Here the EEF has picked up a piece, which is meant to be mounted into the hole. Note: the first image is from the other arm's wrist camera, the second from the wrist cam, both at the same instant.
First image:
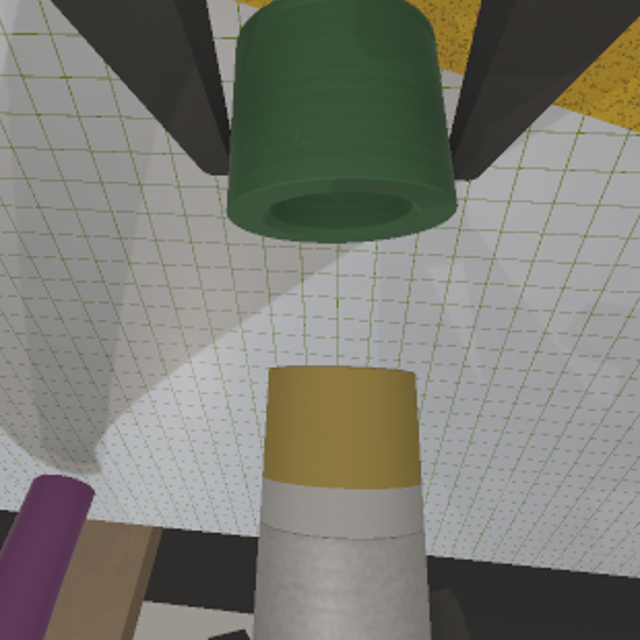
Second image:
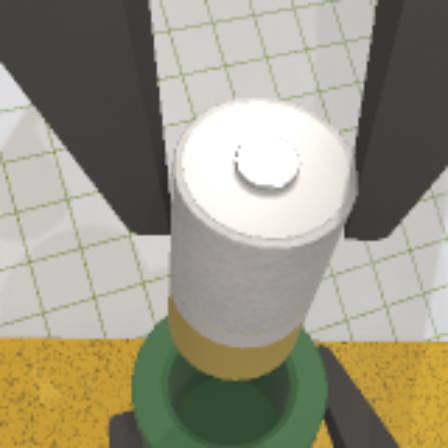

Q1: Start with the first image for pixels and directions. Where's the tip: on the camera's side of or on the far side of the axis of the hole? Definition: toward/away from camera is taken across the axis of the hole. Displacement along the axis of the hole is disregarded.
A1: far side
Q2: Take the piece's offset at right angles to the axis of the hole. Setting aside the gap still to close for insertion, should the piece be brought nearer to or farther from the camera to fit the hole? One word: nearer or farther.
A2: nearer
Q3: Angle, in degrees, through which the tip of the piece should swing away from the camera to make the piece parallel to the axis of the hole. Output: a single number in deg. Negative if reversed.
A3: -3
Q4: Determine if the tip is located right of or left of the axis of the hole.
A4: left
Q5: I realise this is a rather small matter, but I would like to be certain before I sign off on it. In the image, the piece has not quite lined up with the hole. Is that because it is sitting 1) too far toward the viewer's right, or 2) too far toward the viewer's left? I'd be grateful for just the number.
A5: 2
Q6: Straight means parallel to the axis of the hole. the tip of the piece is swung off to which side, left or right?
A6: right
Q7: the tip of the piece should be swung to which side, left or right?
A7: left
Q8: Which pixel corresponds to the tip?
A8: (341, 370)
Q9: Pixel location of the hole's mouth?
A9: (340, 217)
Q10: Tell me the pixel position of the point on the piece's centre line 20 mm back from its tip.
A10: (341, 505)
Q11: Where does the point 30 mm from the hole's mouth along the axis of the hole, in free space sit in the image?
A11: (347, 385)
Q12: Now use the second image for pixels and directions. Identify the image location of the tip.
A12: (233, 316)
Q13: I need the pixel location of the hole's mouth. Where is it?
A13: (229, 380)
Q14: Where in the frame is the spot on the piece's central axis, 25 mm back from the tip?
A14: (247, 254)
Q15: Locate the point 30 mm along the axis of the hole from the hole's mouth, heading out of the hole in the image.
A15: (234, 322)
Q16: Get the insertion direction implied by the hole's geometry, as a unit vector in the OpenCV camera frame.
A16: [-0.02, 0.59, 0.81]
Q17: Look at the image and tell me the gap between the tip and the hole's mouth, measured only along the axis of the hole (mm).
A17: 27.5
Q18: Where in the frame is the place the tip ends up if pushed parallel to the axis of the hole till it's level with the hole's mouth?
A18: (229, 371)
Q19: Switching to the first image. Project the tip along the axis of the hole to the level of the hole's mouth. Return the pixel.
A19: (336, 220)
